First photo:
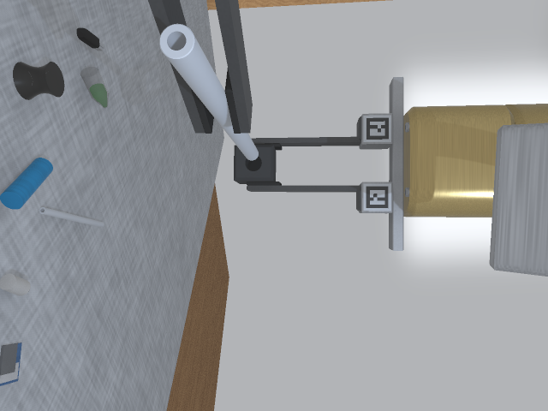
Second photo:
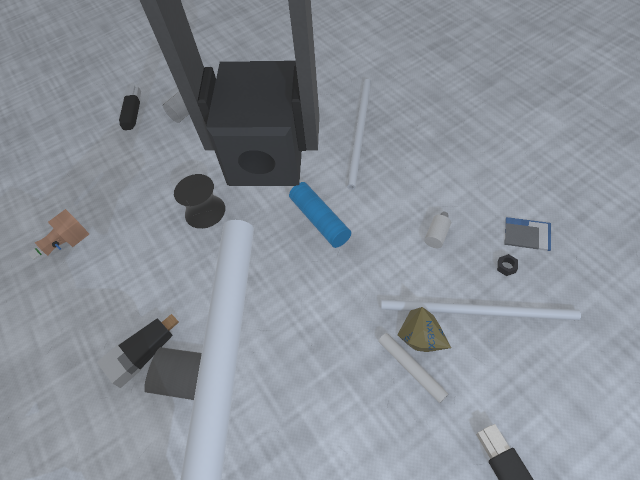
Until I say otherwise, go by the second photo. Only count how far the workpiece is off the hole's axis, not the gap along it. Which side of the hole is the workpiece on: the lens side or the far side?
the lens side
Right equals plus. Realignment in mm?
2.1 mm
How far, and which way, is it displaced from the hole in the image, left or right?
2.1 mm left
